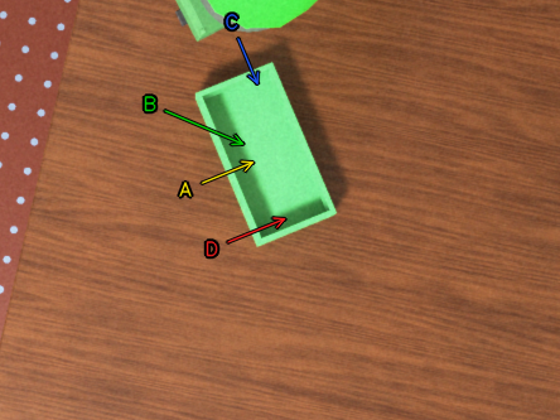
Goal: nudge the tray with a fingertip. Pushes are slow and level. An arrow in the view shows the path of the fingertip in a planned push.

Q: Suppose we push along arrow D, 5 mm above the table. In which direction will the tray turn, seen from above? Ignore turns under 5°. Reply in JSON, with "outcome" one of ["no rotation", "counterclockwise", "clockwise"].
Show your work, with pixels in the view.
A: The push goes from (228, 242) to (284, 219).
In the view, it goes mostly right.
The center of mass is at (264, 155).
The push's line passes below the center of mass.
Pushing right, below the center of mass, turns it counterclockwise.
Answer: {"outcome": "counterclockwise"}
